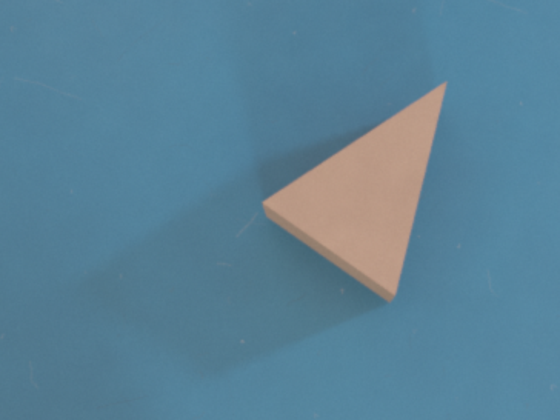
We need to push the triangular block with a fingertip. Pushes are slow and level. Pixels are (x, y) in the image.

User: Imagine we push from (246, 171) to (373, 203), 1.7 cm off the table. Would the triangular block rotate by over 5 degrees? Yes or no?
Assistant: Yes
